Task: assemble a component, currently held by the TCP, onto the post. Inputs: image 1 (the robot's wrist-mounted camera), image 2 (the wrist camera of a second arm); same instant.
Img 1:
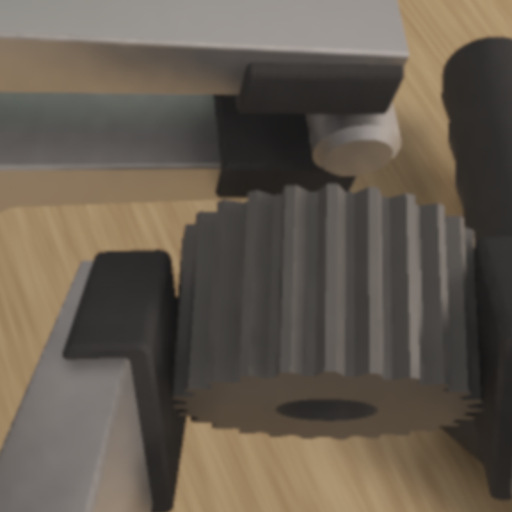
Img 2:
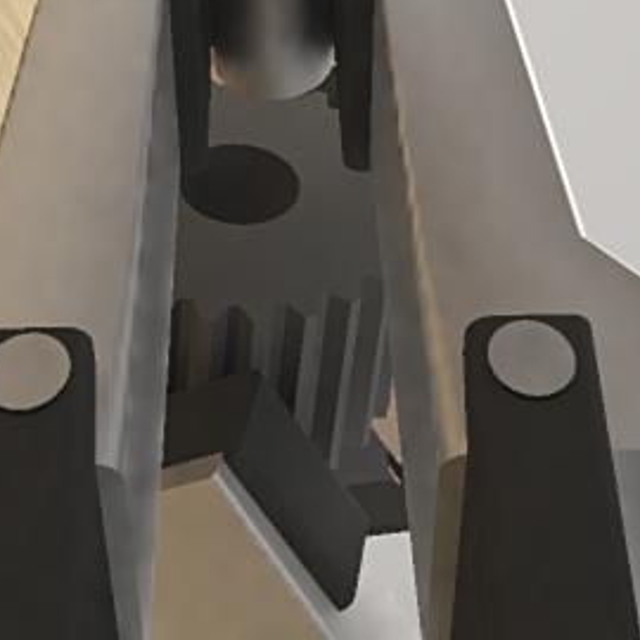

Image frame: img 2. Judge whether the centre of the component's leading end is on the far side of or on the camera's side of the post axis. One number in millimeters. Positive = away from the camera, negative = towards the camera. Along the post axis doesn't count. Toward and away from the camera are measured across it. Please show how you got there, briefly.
Img 2: leading end at (238, 182), post at (273, 67)
Img 1: leading end at (328, 245), post at (358, 158)
Let g be the gap along the axis, d the offset away from img 2's camera, and s the offset to the right in img 2
s ≈ -3.8 mm
In img 2 it looks 11.1 mm out along the axis: 0.74 g - 0.67 d - 0.01 s = 11.1
In img 1 it looks 10.2 mm out along the axis: 0.87 g + 0.18 d - 0.46 s = 10.2
Solving: g = 10.7 mm, d = -4.7 mm
Final answer: -4.7

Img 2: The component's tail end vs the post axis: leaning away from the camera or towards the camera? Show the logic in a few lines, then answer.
Leading end at (238, 182)
20 mm back along its center line: (224, 337)
If it were straight, that would be at (244, 316)
The difference has a component of 21.4 px towards the camera
At about 8.06 px/mm, that's 21.4 / 8.06 = 2.7 mm
Its tail end leans asin(2.7 / 20) = 8° that way, so its leading end points away from the camera
Final answer: Towards

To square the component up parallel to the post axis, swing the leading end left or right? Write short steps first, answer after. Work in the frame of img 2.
Leading end at (238, 182)
20 mm back along its center line: (224, 337)
If it were straight, that would be at (244, 316)
The difference has a component of 20.1 px left
At about 9.47 px/mm, that's 20.1 / 9.47 = 2.1 mm
Its tail end leans asin(2.1 / 20) = 6° that way, so its leading end points right
Final answer: Left
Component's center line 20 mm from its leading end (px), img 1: (326, 402)
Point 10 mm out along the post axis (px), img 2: (275, 141)
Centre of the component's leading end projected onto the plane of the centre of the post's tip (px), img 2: (235, 102)
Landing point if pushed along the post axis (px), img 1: (316, 173)
